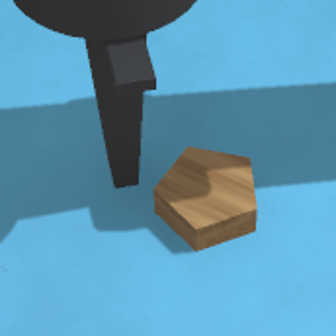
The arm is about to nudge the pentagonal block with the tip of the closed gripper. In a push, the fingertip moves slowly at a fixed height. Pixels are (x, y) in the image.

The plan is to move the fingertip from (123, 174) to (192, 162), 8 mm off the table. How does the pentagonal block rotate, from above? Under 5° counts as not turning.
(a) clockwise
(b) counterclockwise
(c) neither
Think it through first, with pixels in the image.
In the image, it goes mostly right.
The center of mass is at (208, 197).
The push's line passes above the center of mass.
Pushing right, above the center of mass, turns it clockwise.
Answer: a
